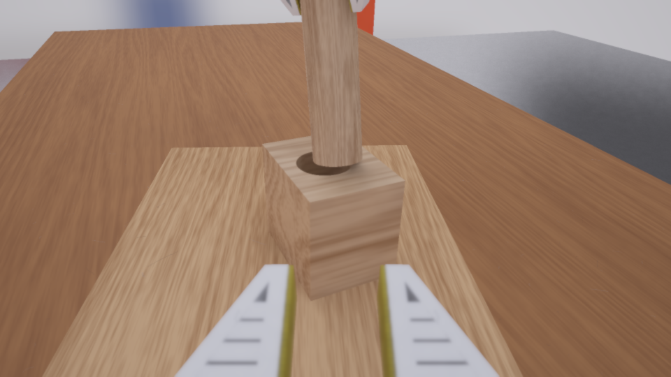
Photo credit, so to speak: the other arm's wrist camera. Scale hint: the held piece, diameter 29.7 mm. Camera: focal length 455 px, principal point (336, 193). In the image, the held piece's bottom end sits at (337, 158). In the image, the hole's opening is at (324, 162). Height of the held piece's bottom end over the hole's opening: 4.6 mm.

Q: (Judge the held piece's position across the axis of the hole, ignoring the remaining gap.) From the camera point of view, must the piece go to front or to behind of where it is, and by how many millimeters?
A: To behind, 4.1 mm
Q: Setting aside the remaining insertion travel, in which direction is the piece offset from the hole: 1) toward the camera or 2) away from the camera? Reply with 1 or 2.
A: 1
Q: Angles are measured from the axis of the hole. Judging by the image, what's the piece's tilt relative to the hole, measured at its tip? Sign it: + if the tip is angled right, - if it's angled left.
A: 5°
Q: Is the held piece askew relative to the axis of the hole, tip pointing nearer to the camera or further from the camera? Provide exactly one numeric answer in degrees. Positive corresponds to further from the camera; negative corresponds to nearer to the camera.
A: -9
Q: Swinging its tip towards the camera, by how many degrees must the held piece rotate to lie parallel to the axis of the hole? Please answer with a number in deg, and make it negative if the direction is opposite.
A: -9
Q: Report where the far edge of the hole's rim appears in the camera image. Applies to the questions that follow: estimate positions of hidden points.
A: (324, 150)
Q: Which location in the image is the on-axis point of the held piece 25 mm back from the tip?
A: (335, 117)
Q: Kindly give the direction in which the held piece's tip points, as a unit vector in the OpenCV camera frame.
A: [0.06, 0.93, 0.37]
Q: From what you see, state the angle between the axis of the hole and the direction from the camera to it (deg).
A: 64°
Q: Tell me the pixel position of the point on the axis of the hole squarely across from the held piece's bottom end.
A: (324, 155)
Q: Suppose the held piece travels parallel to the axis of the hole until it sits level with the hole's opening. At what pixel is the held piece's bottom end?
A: (337, 165)
